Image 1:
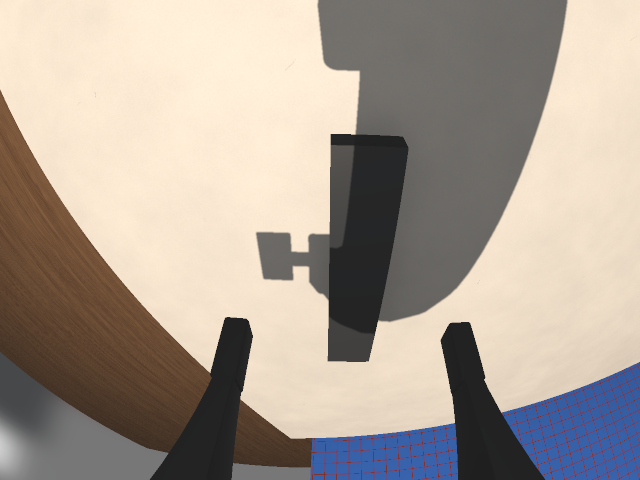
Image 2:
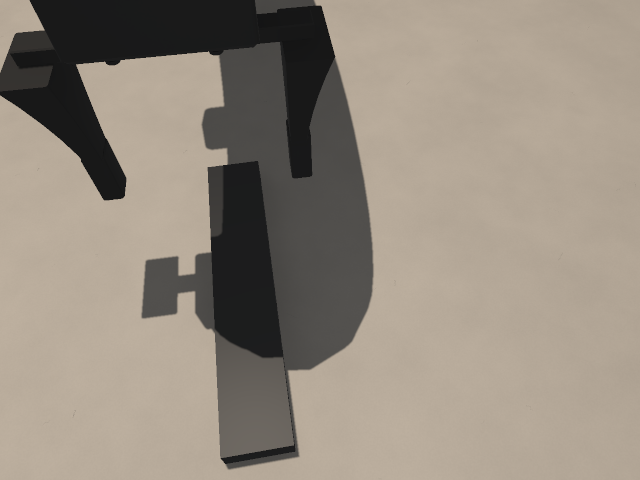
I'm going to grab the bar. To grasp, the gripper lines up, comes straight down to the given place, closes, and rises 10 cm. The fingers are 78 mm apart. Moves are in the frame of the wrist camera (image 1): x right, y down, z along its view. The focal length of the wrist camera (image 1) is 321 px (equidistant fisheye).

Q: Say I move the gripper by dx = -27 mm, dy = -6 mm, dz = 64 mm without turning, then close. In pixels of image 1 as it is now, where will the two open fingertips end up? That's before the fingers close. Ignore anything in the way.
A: (230, 288) and (360, 293)

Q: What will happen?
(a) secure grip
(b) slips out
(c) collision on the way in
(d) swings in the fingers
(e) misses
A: c
